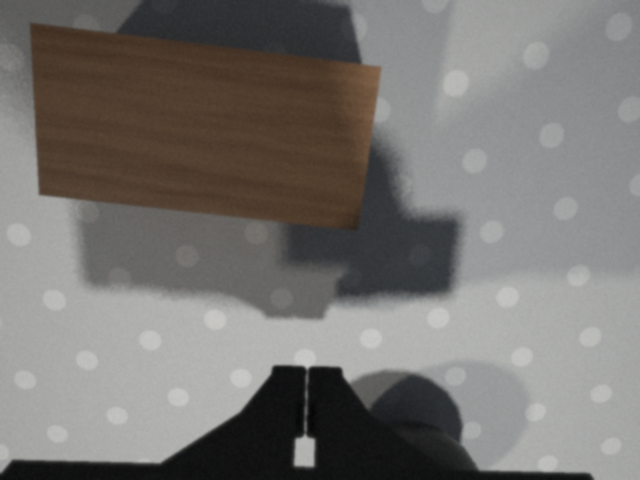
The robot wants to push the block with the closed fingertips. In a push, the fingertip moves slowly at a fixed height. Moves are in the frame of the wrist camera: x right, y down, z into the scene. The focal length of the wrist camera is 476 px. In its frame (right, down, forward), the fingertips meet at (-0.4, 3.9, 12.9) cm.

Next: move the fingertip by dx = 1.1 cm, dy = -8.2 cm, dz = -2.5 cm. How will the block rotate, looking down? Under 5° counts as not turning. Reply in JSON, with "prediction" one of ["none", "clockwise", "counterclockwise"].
{"prediction": "counterclockwise"}

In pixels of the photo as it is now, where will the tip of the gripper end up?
(355, 42)

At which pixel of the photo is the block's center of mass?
(220, 127)

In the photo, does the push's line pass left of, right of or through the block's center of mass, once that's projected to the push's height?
Right of it
